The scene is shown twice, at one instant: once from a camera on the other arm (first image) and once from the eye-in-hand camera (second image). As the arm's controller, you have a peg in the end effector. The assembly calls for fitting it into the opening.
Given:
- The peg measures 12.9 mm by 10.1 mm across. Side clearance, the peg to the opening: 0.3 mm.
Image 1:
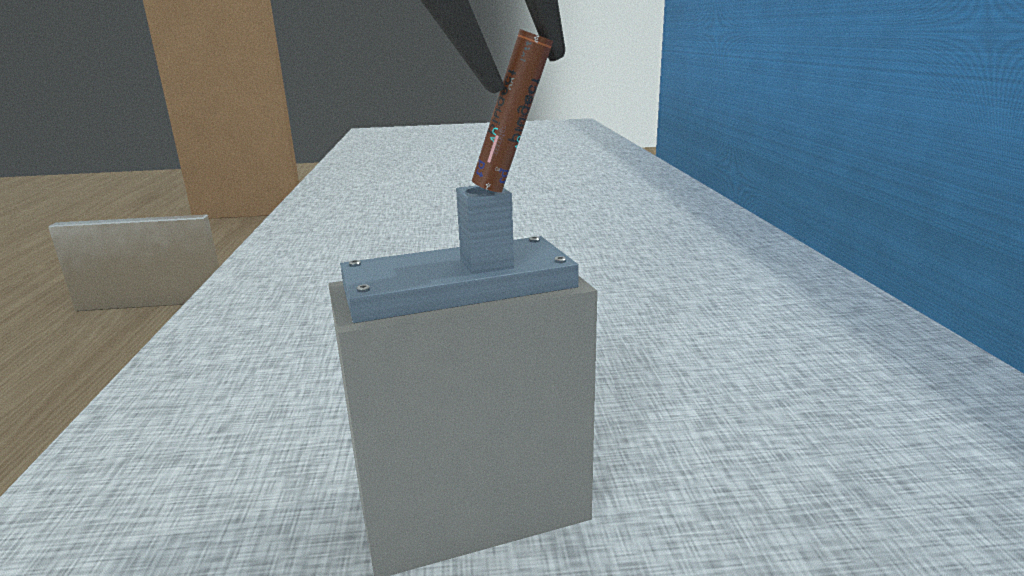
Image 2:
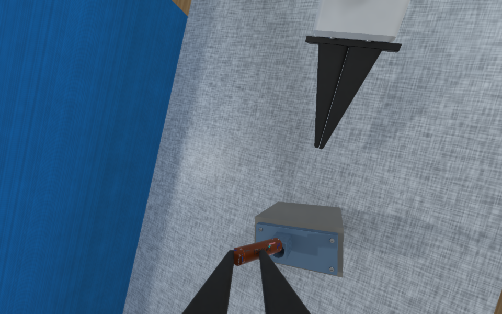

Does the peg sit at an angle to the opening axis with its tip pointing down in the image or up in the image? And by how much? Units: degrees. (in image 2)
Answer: 7° down

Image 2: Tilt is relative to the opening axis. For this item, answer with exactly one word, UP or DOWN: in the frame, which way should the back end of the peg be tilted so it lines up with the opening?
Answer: DOWN

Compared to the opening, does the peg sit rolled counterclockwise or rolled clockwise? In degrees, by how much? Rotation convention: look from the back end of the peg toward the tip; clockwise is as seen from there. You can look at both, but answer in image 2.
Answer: 1° counterclockwise

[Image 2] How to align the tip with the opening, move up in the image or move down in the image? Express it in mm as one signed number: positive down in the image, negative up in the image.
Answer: 7

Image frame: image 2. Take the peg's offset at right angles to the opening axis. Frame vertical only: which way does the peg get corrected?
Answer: Toward the bottom

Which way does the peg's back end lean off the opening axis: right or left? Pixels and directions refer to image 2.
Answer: left

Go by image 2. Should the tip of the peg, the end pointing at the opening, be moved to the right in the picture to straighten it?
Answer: No
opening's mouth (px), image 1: (483, 189)
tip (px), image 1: (488, 185)
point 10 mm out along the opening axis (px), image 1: (482, 163)
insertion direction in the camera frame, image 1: [0.03, 0.92, 0.38]
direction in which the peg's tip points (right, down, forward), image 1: [-0.32, 0.88, 0.36]
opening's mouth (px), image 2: (277, 250)
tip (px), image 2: (276, 244)
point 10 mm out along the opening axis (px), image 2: (274, 255)
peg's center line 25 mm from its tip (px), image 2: (260, 249)
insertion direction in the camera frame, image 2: [0.38, 0.04, 0.93]
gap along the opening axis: 3 mm
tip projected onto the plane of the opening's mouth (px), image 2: (277, 243)
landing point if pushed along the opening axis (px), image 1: (488, 193)

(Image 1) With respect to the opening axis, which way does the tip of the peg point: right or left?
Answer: left

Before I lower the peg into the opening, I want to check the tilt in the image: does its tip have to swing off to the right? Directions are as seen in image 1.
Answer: Yes
